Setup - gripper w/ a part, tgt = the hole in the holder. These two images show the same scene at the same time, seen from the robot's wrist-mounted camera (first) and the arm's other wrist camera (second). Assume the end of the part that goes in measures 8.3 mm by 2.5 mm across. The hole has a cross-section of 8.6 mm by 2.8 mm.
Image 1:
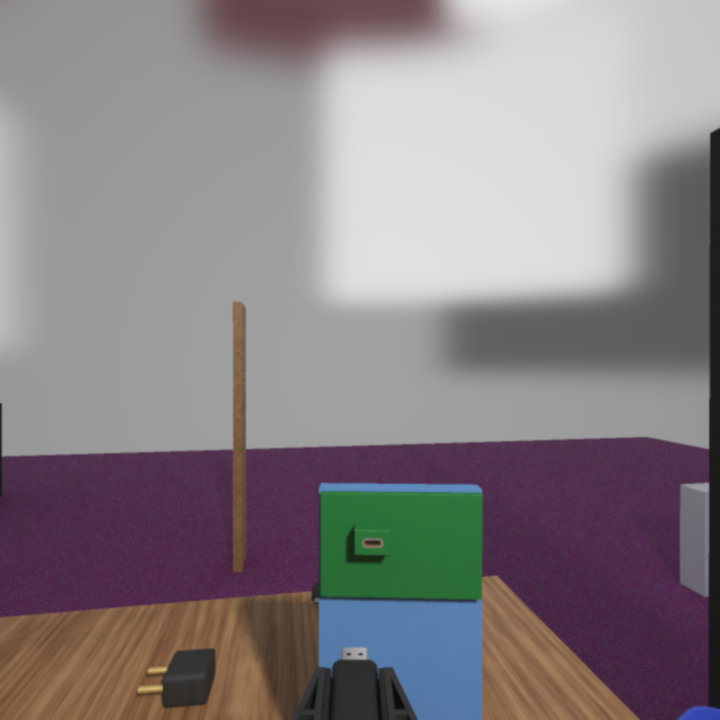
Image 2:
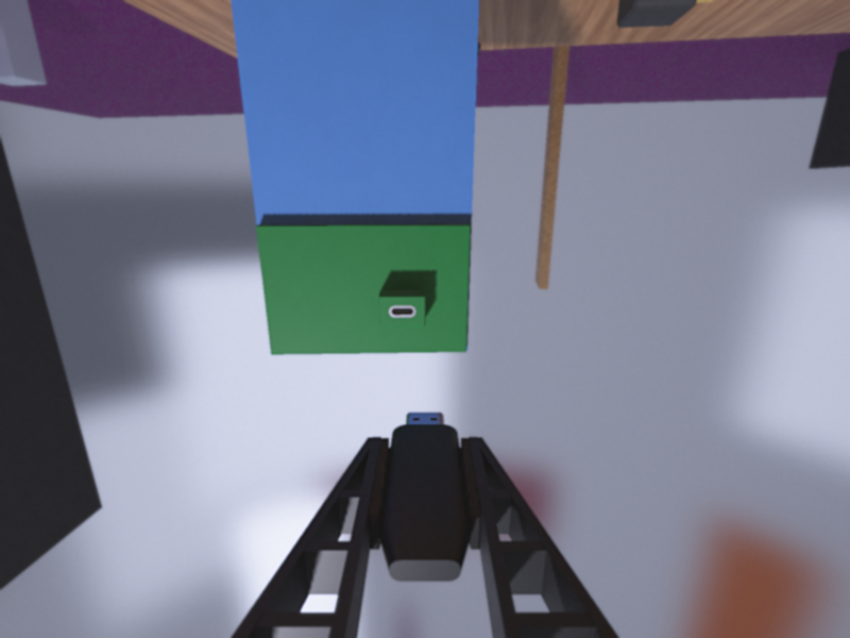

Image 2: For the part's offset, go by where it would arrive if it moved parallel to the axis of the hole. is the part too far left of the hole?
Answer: no
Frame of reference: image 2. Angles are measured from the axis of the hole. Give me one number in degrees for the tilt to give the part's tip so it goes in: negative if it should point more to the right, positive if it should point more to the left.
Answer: +2°
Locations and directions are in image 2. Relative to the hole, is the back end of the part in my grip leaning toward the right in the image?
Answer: No
